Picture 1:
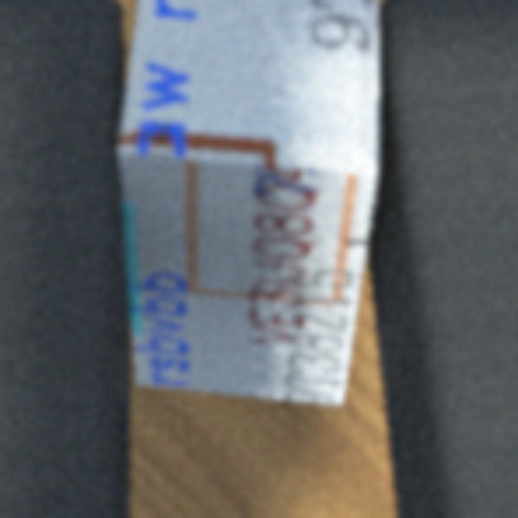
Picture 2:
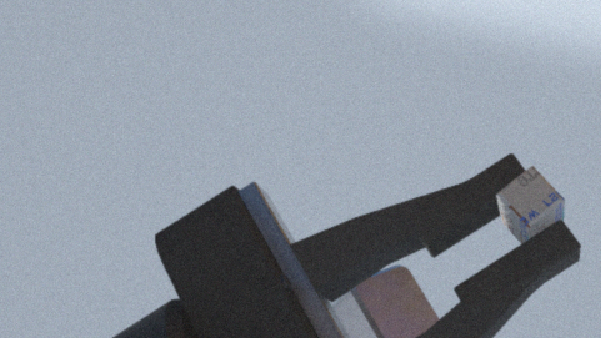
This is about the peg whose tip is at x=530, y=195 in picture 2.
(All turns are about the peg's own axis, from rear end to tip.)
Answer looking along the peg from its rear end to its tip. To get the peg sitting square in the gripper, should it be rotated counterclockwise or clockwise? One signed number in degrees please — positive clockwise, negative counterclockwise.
-6

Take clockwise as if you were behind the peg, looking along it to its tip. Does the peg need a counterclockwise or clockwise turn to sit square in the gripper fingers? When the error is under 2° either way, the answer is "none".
Counterclockwise

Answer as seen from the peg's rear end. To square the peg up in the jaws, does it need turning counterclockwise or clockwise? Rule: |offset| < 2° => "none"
Counterclockwise
